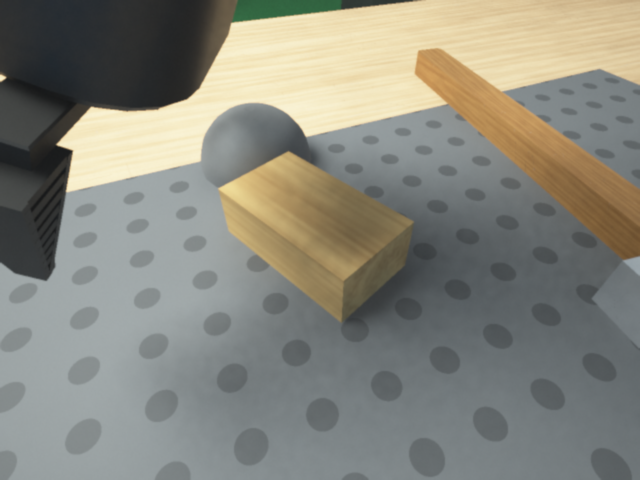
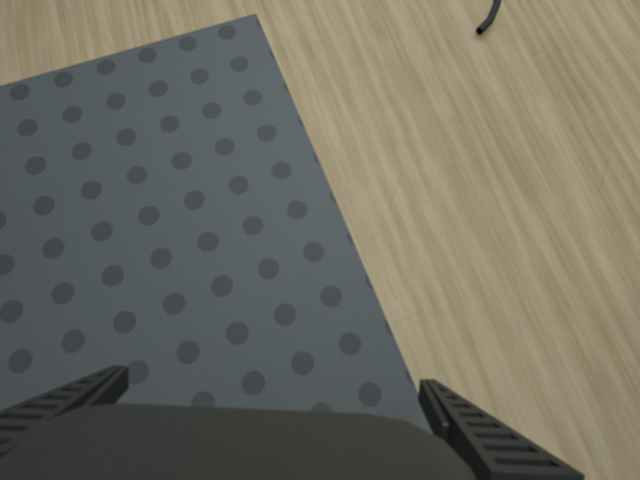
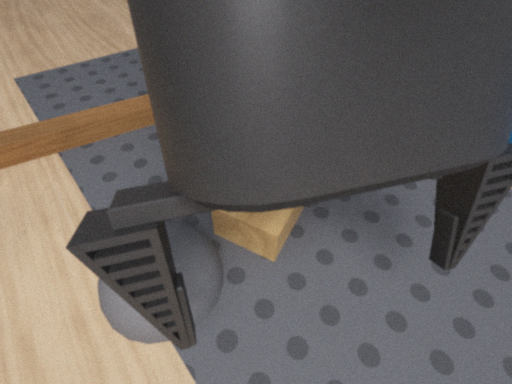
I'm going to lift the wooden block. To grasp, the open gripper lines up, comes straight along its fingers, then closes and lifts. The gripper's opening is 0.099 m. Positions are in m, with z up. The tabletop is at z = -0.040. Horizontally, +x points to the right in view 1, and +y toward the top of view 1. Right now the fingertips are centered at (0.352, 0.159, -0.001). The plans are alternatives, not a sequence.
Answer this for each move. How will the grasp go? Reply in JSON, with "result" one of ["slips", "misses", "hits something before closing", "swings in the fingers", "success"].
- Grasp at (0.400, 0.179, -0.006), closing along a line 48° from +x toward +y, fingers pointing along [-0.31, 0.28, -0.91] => {"result": "misses"}
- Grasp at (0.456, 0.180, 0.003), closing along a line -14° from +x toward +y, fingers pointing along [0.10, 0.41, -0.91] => {"result": "misses"}
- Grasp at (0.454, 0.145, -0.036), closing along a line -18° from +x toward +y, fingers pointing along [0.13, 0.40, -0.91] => {"result": "hits something before closing"}
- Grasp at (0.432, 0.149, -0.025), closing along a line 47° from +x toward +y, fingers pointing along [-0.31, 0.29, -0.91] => {"result": "success"}
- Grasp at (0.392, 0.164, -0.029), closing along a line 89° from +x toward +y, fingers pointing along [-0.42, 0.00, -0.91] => {"result": "hits something before closing"}
